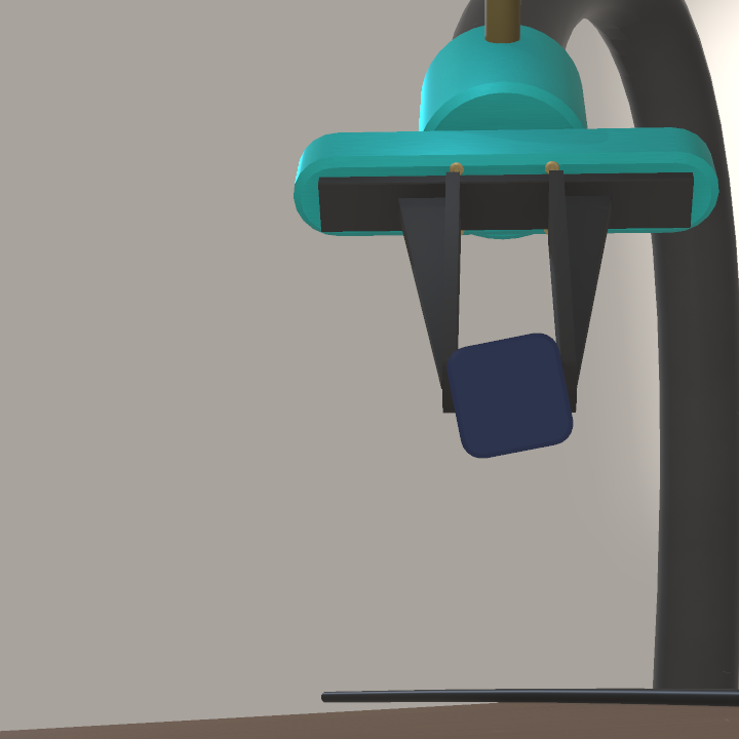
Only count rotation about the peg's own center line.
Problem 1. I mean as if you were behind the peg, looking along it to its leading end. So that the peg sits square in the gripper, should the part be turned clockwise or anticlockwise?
Anticlockwise

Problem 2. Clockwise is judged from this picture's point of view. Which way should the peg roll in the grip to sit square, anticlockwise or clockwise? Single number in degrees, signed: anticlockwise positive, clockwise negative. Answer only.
-11

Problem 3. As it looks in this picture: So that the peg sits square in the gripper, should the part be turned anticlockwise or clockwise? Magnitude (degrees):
Clockwise, 11 degrees
